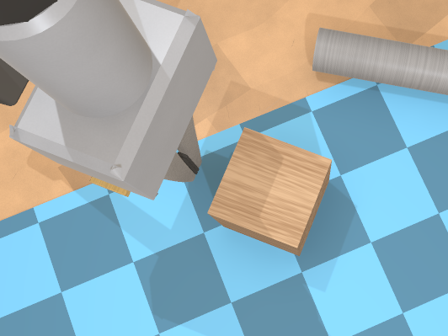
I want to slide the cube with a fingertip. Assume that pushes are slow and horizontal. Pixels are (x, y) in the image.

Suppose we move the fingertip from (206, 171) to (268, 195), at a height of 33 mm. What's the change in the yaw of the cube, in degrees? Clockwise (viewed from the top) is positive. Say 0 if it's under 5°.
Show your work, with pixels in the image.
In the image, it goes mostly right.
The center of mass is at (273, 195).
The push's line passes through the center of mass.
Pushing right, through the center of mass, slides it with almost no turn.
Answer: 0
